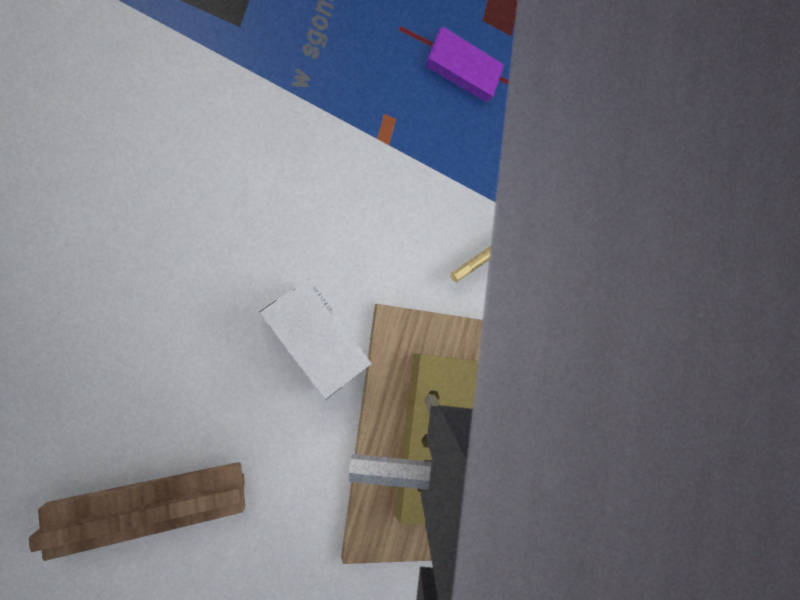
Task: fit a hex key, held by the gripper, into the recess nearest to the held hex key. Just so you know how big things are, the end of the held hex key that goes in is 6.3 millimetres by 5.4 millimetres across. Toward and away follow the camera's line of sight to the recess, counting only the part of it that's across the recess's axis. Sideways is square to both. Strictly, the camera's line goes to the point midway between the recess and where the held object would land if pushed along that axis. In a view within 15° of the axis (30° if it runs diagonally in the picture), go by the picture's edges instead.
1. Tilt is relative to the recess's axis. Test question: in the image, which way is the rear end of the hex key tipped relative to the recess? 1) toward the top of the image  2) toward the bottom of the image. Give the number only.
2
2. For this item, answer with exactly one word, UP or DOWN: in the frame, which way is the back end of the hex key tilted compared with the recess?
DOWN
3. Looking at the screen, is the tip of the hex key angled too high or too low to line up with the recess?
Too high
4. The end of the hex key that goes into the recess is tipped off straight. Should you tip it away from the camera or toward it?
toward
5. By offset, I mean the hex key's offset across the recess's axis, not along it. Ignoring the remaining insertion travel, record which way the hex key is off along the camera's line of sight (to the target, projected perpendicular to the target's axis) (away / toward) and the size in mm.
Toward, 3.9 mm
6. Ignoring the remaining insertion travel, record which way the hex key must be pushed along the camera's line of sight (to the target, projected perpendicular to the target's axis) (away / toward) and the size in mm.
Away, 3.9 mm
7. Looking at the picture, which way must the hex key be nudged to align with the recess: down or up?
Up
